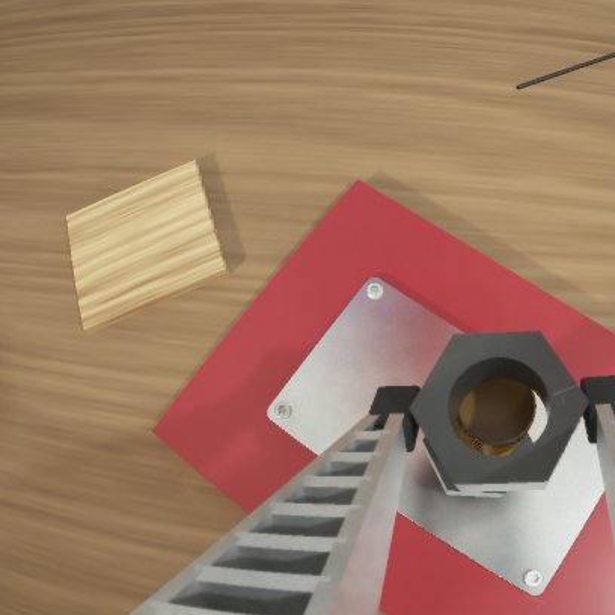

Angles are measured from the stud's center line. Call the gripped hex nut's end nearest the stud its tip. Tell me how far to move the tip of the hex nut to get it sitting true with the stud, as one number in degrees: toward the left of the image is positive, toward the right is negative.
8°

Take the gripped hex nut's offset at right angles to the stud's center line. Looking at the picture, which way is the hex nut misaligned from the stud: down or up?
Down

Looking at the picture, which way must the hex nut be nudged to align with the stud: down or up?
Up

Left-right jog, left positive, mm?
0.9 mm

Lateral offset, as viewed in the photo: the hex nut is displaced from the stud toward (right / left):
Right
